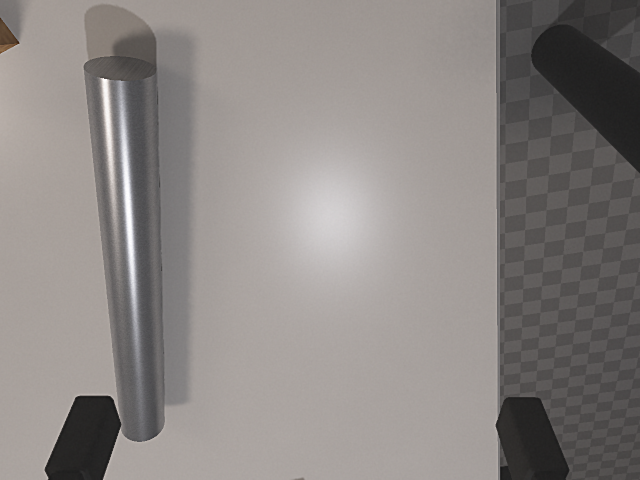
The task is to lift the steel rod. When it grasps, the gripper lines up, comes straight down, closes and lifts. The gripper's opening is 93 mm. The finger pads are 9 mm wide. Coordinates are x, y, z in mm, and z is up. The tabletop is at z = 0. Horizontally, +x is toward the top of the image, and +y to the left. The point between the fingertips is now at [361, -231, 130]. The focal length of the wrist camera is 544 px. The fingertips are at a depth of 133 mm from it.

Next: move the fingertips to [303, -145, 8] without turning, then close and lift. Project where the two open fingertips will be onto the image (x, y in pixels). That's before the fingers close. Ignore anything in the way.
[40, 276] and [232, 278]

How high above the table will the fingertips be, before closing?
8 mm

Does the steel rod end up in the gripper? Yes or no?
Yes

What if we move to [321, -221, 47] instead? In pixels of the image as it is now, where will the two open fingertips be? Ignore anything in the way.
[175, 303] and [401, 304]

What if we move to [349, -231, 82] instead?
[168, 312] and [452, 313]

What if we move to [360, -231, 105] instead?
[144, 341] and [474, 343]

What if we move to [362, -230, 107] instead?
[138, 340] and [474, 342]
